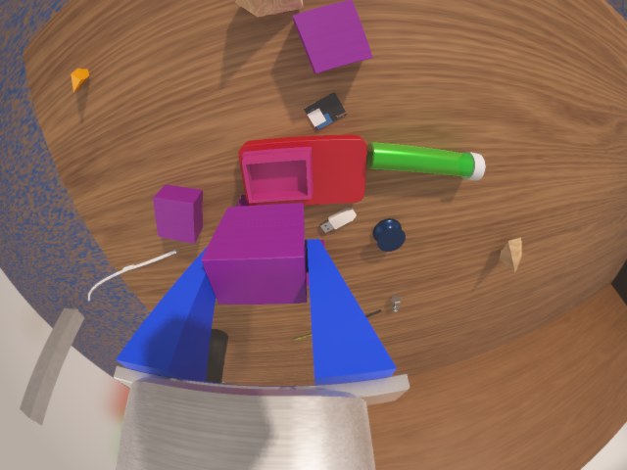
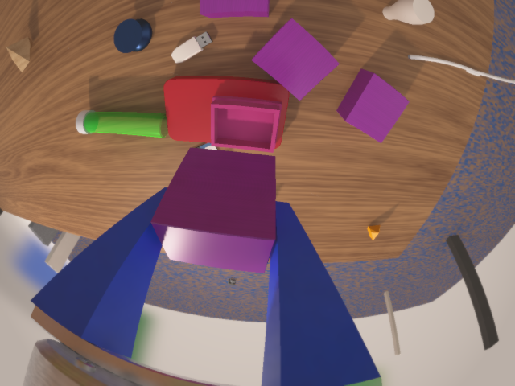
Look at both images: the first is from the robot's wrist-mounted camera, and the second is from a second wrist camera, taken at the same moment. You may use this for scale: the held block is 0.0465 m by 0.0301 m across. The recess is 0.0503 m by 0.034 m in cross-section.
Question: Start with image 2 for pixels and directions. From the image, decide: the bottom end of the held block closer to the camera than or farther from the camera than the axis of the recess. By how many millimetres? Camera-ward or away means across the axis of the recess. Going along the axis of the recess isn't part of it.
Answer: 1.3 mm closer
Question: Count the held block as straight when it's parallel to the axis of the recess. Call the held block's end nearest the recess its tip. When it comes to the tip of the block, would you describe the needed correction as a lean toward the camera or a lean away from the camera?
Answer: Away
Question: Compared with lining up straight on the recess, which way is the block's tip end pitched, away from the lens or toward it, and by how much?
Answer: Toward the lens, 3.2°
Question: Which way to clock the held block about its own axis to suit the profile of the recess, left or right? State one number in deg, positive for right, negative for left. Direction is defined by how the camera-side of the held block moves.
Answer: -0.3
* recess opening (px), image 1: x=277, y=180
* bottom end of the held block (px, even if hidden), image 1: x=267, y=225
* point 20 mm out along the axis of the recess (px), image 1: x=275, y=190
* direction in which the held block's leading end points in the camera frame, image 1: [-0.04, -0.55, 0.83]
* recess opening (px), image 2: x=243, y=128
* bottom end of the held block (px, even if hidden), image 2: x=231, y=172
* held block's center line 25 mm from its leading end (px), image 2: x=223, y=204
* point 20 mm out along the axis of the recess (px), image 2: x=239, y=138
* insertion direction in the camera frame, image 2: [0.07, -0.65, 0.75]
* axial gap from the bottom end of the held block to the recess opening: 66.7 mm
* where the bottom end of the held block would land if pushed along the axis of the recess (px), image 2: x=245, y=127
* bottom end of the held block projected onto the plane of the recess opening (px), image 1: x=275, y=181
